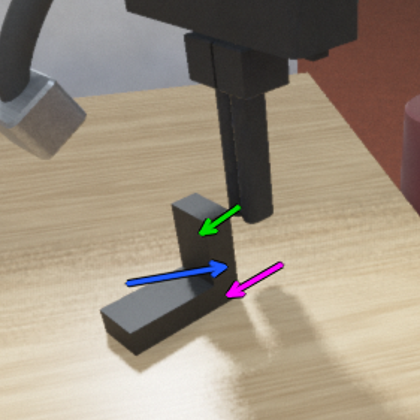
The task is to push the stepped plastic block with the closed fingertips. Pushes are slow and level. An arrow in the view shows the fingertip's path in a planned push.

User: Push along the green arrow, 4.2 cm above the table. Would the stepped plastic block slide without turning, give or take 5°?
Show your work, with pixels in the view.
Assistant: The push goes from [238, 207] to [202, 232].
In the view, it goes mostly left.
The center of mass is at [185, 278]. Projected to the push's height, it's at [179, 248].
The push's line passes through the center of mass.
Pushing left, through the center of mass, slides it with almost no turn.
Answer: Yes.
